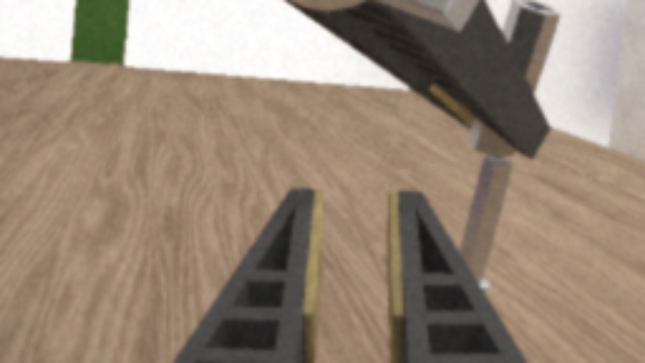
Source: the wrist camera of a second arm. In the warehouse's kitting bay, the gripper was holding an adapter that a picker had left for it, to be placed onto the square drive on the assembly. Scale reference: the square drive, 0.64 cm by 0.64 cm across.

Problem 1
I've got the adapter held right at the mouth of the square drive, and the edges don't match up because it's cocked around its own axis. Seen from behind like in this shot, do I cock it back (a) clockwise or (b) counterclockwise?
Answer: a
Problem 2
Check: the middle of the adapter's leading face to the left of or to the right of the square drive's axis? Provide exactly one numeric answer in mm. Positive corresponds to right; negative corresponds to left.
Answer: -2.9
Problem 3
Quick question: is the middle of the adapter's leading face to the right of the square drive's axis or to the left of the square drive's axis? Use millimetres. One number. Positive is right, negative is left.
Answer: -2.9
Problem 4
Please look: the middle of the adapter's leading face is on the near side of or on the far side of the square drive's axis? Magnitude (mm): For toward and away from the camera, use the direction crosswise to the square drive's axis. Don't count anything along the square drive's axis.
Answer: Hard to tell from this view: probably between 5.0 mm to the near side and 6.0 mm to the far side. A closer look or another angle would help.
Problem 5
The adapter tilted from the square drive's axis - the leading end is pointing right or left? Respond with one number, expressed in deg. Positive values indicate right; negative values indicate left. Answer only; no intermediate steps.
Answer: -4
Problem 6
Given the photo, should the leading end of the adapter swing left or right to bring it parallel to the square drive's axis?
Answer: right
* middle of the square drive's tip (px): (498, 159)
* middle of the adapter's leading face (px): (490, 147)
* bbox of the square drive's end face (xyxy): [485, 155, 512, 163]
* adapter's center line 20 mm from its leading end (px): (512, 82)
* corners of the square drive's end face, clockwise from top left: (485, 155), (500, 155), (512, 163), (496, 162)
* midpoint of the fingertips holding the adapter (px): (510, 129)
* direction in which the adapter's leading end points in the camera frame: [-0.25, 0.89, 0.39]
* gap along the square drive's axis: 1.7 mm
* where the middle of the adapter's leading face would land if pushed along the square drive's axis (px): (489, 153)
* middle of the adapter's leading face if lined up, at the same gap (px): (500, 153)
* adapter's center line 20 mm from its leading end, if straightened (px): (507, 78)
